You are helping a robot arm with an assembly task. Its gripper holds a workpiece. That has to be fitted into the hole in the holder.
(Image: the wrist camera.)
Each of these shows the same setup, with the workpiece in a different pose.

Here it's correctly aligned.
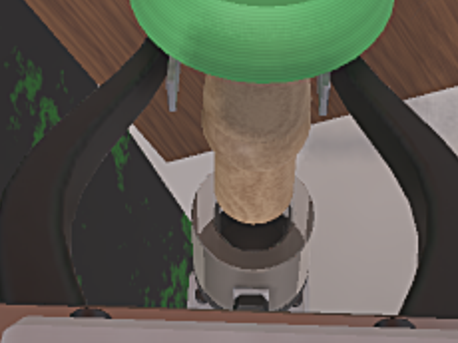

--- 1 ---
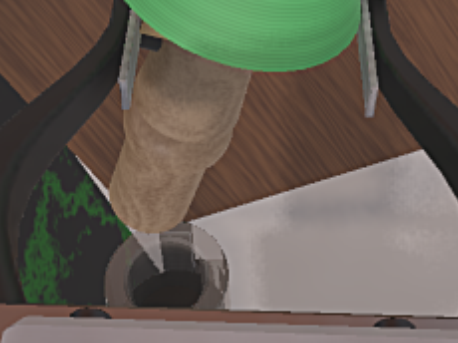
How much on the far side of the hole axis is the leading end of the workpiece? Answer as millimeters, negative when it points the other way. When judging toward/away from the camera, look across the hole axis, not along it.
4.4

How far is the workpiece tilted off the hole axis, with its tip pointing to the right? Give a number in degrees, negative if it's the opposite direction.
-18
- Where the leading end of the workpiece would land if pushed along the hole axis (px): (157, 259)

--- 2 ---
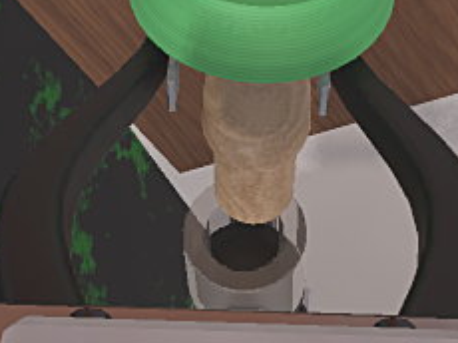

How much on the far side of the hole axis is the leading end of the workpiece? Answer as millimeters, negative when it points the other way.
3.7

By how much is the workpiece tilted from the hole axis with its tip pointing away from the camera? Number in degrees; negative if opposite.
0

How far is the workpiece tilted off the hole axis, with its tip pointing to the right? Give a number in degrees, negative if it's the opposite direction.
-2
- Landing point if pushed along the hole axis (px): (254, 214)

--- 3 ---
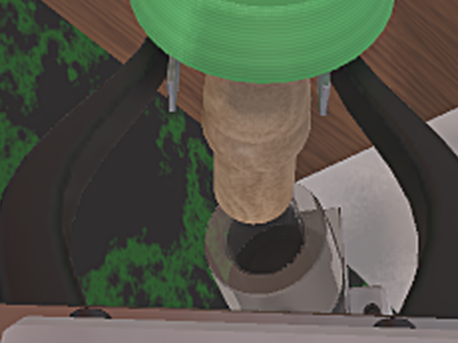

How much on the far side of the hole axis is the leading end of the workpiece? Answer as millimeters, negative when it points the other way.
5.2

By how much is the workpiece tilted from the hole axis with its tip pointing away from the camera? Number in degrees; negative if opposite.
6

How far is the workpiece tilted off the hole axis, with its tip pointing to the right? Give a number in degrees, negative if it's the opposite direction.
-13
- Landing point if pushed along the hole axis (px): (262, 210)

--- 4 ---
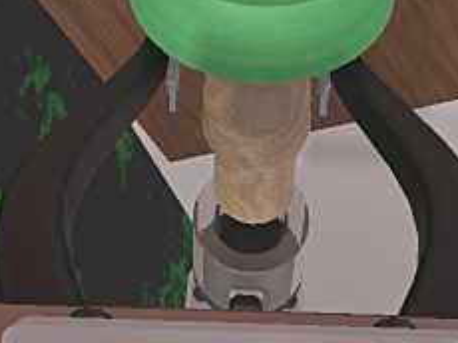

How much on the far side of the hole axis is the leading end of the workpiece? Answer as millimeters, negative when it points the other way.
-4.8

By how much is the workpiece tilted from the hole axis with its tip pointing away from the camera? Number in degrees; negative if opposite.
0

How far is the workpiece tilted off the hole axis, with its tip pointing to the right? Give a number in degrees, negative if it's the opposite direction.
1
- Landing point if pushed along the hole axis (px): (250, 234)

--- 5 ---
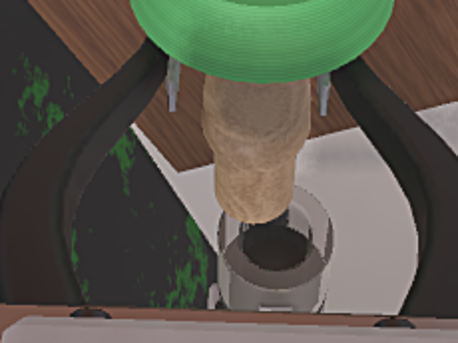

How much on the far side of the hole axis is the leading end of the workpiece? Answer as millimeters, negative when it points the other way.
-3.1

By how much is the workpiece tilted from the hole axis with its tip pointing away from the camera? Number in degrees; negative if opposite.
0

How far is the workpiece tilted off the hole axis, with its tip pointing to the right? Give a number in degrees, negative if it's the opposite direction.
0
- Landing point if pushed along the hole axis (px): (251, 243)

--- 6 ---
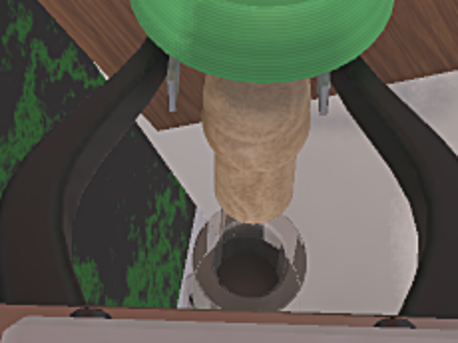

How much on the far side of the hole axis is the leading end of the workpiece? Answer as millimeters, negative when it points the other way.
2.1

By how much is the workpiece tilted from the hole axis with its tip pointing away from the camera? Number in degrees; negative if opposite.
-5

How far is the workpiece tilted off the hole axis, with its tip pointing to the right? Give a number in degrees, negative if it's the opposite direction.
2
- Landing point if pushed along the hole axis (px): (247, 248)

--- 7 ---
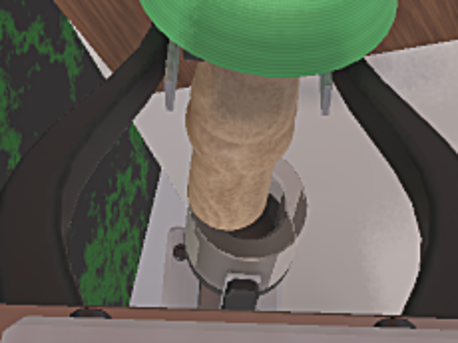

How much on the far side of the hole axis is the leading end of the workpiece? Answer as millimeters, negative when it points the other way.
-6.9

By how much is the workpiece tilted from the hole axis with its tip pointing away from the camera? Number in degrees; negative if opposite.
-8
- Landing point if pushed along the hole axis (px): (221, 222)
